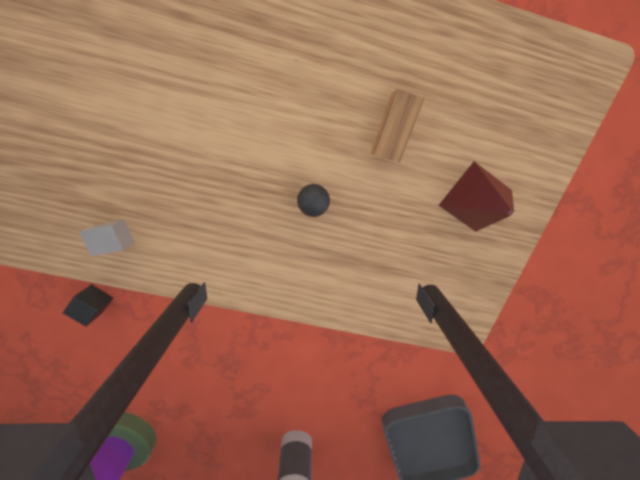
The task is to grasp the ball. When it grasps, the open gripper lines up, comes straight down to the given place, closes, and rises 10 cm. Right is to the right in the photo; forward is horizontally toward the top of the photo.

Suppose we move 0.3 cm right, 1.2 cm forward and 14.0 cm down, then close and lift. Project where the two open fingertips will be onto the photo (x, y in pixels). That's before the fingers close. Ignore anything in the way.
[261, 200] and [371, 201]

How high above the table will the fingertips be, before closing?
2.8 cm

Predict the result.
It slips out of the fingers as they lift.

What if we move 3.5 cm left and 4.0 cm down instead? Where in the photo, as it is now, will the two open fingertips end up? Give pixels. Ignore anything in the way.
[171, 256] and [337, 258]

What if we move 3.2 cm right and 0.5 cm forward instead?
[273, 280] and [484, 282]
